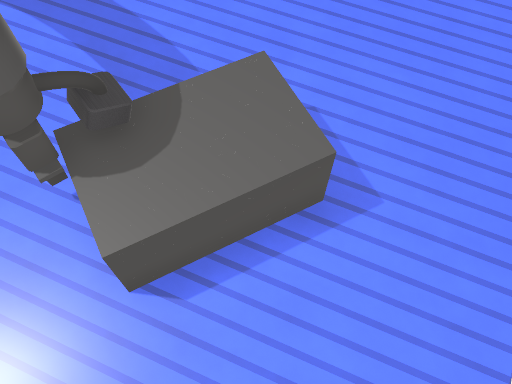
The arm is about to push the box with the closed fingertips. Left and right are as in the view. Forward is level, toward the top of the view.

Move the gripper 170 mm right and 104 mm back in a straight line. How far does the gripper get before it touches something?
About 12 mm
